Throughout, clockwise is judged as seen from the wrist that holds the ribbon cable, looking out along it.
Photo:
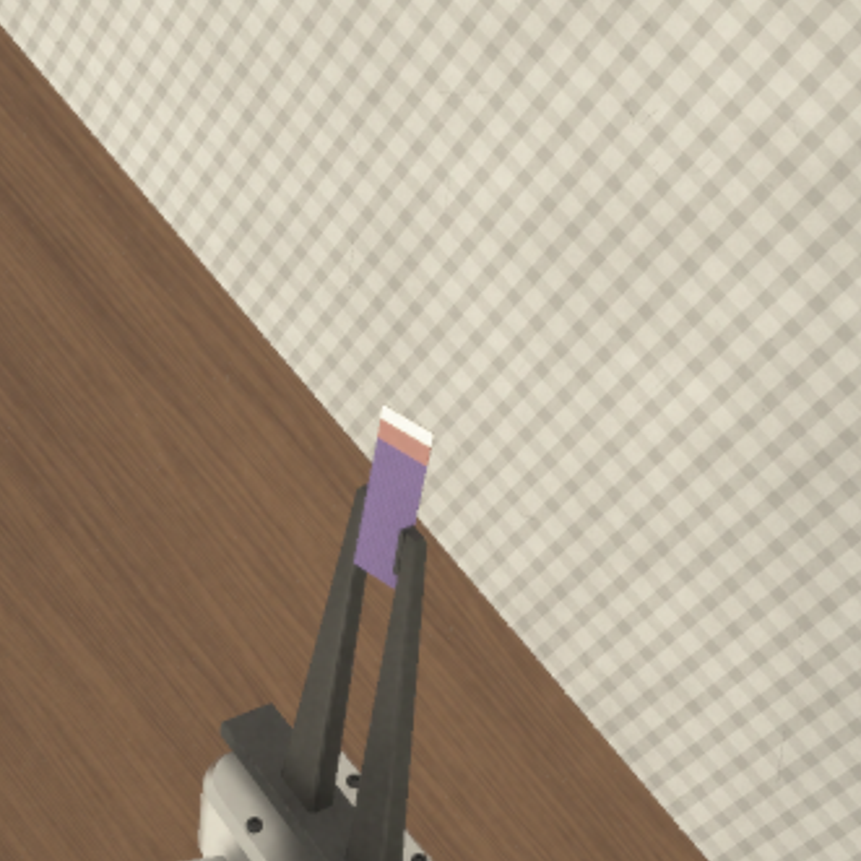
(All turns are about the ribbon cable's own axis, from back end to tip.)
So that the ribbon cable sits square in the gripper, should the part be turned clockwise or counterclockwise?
counterclockwise
